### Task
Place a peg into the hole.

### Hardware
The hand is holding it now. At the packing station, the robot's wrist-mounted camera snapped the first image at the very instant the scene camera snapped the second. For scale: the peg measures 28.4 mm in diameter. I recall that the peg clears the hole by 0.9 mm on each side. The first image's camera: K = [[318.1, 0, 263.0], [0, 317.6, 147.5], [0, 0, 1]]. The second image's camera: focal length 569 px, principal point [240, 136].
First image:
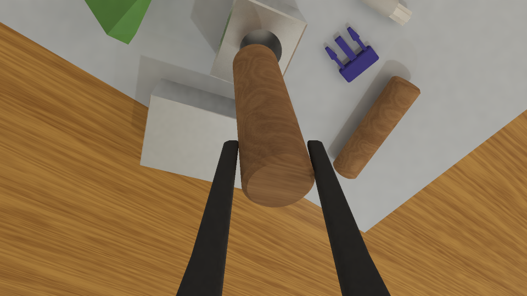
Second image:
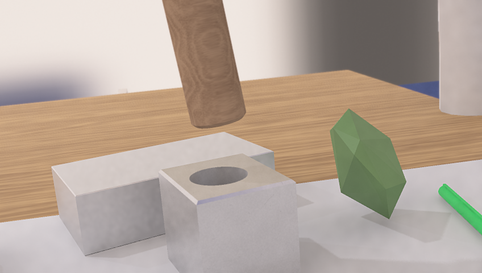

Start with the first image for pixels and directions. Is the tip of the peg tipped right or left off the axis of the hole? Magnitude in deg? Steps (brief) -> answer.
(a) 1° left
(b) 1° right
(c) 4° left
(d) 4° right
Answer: Tip at [254, 64]
50 mm back along its center line: [263, 106]
If it were straight, that would be at [255, 97]
The difference has a component of 7.5 px right
At about 1.97 px/mm, that's 7.5 / 1.97 = 3.8 mm
Its rear end leans asin(3.8 / 50) = 4° that way, so its tip points left
So: c
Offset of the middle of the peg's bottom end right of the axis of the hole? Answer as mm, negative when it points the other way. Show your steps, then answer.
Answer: Tip at [254, 64], hole at [260, 51]
Gap along the axis ≈ 27.5 mm
Pushed straight in, it lands at [254, 51]
Its miss has a component of 5.9 px left
Scale that way ≈ 1.42 px/mm
Offset = 5.9 / 1.42 = 4.2 mm
So: -4.2
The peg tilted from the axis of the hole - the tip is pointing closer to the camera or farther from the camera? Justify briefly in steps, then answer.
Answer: If it were straight, the peg would be seen about 19° from end-on
It's seen about 25° from end-on
Its rear end leans 25 - 19 = 6° farther from the camera, so its tip points closer to the camera
So: closer
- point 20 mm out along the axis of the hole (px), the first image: [261, 60]
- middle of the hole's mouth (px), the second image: [218, 175]
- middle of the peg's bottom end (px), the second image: [219, 121]
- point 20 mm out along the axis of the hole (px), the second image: [215, 137]
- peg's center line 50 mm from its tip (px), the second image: [197, 22]
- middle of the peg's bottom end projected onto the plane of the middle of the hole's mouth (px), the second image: [224, 173]
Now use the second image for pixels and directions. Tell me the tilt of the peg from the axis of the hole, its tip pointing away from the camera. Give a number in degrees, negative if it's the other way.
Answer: -1
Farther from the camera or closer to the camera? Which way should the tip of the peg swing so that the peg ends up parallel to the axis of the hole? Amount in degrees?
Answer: farther, 1°
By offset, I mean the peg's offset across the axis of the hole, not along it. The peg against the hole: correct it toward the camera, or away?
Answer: toward the camera
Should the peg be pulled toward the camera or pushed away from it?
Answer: pulled
